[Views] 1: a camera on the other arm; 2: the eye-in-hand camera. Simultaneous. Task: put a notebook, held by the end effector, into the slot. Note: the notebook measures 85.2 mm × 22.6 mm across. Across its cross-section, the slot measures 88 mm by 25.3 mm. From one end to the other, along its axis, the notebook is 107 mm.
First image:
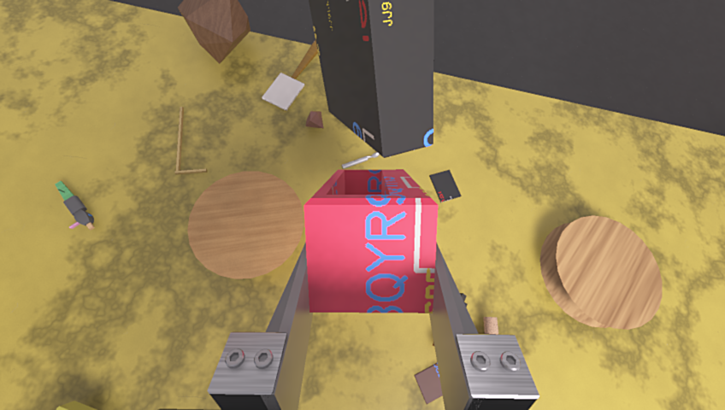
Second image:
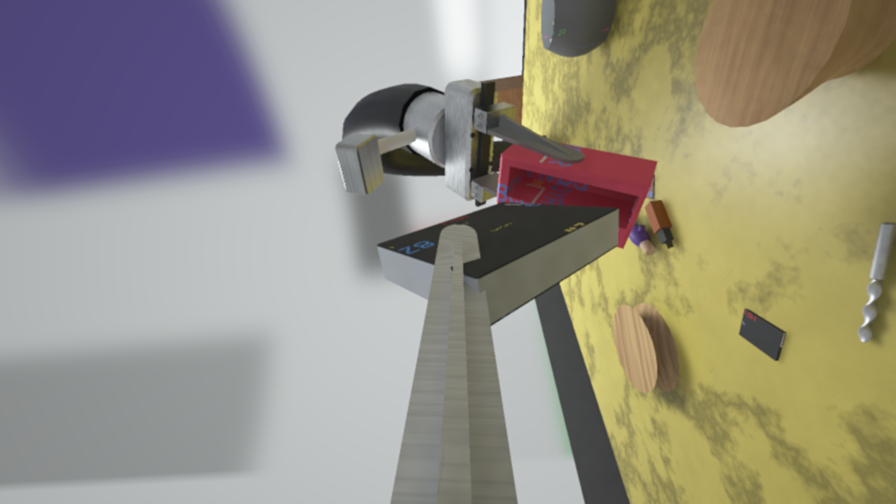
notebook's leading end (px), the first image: (370, 126)
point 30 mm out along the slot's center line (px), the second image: (552, 215)
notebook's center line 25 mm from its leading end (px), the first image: (364, 74)
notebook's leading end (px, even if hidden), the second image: (552, 220)
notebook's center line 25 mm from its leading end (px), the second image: (528, 231)
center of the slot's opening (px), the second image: (565, 196)
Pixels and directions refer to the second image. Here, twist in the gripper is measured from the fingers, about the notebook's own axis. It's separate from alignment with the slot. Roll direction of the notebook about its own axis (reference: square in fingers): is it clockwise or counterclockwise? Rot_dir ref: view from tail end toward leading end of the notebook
counterclockwise
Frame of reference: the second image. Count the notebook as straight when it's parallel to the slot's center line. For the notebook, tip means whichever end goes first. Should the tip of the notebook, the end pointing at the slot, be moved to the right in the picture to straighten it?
No
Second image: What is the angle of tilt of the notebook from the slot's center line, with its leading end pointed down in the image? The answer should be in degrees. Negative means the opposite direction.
6
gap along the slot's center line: 27.4 mm
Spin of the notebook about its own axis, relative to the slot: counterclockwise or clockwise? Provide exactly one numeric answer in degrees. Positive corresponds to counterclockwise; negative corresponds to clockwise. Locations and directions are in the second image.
20
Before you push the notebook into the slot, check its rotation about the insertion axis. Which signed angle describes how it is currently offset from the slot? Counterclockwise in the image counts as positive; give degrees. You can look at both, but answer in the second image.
+20°
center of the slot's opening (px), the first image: (361, 178)
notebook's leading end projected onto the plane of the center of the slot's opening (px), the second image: (564, 202)
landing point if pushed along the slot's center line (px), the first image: (370, 178)
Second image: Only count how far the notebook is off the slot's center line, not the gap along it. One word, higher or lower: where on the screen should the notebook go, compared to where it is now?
higher
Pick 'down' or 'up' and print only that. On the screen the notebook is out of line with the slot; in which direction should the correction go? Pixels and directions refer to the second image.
up
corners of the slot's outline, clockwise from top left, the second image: (509, 166), (639, 196), (625, 229), (506, 196)
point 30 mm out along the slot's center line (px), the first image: (360, 121)
